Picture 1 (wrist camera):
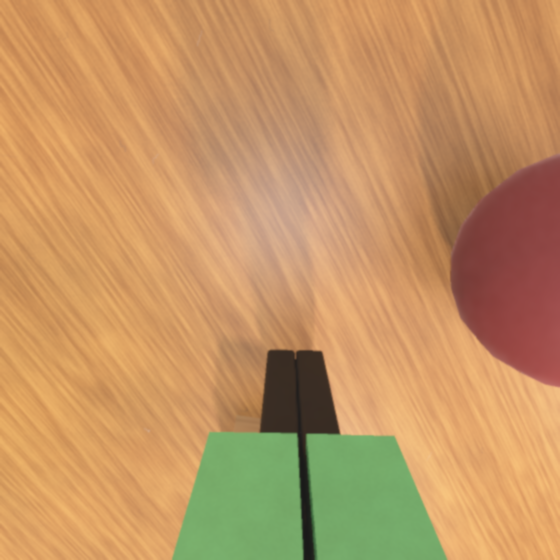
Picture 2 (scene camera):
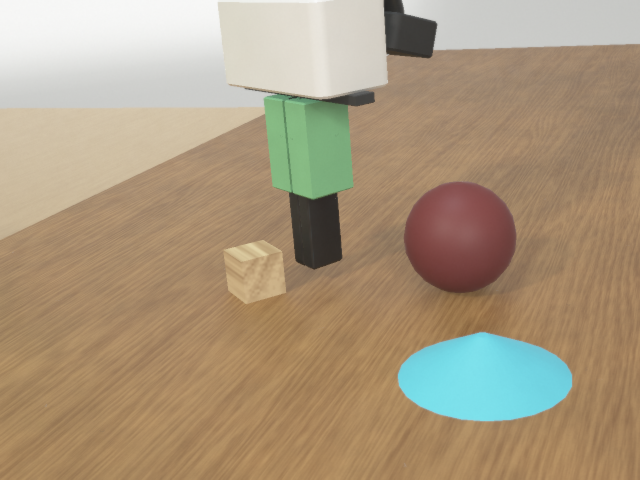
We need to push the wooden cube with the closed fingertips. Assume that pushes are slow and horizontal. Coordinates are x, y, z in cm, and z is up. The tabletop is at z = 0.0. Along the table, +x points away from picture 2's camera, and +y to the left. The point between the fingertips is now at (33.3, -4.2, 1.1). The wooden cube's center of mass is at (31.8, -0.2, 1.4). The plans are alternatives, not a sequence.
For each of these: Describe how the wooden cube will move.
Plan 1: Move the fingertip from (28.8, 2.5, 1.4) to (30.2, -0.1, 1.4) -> It slides, and turns counterclockwise by about 25° (seen from above).
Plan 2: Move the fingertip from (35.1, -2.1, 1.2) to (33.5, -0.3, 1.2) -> It slides, and turns counterclockwise by about 25° (seen from above).
